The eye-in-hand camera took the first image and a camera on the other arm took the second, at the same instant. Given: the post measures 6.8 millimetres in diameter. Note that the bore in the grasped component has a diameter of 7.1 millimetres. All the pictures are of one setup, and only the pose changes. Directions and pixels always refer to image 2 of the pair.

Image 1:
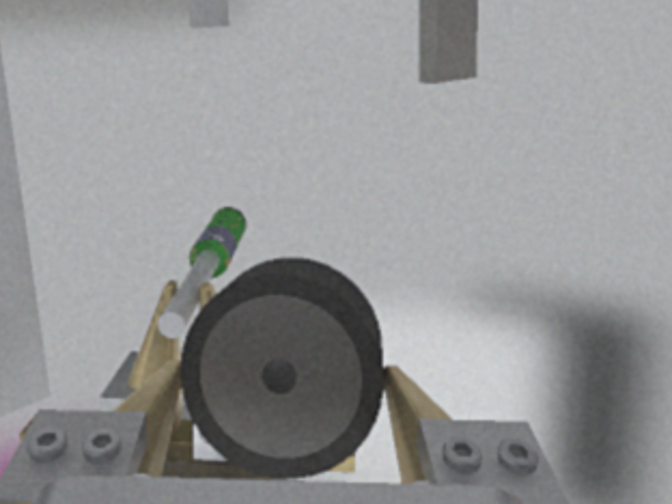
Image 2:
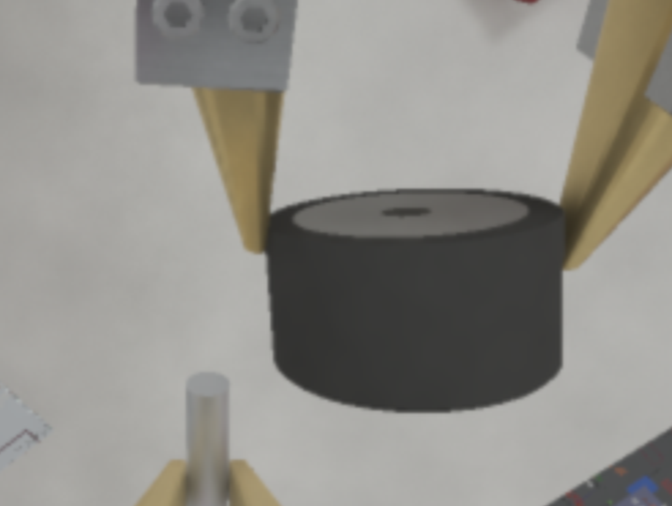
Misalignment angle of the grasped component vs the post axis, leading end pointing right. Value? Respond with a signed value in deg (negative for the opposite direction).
6
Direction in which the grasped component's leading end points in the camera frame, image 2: [0.08, 0.98, 0.19]

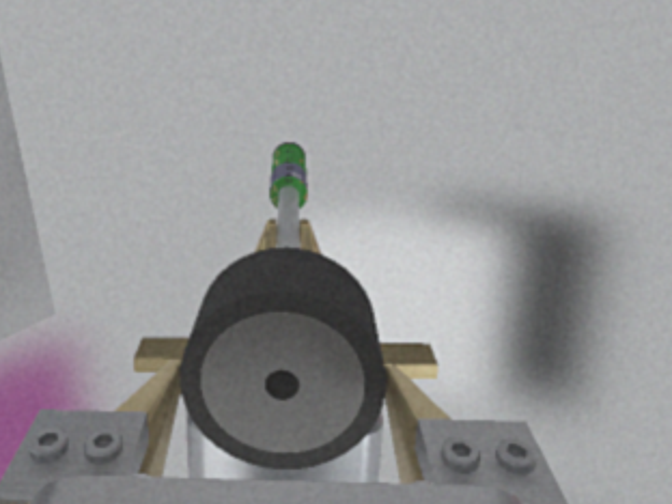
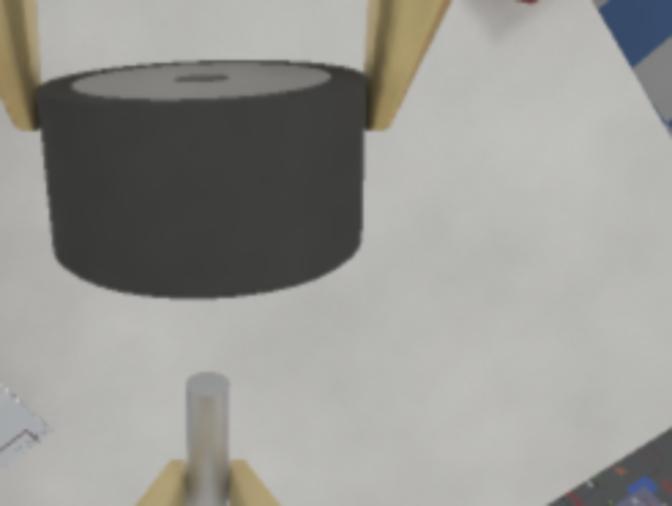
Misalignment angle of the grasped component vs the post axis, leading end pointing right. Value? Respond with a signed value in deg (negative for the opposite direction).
2
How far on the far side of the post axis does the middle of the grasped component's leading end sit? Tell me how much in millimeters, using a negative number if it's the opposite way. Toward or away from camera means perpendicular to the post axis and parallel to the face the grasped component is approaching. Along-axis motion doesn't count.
-4.1
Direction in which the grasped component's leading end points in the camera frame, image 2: [0.04, 0.95, 0.31]
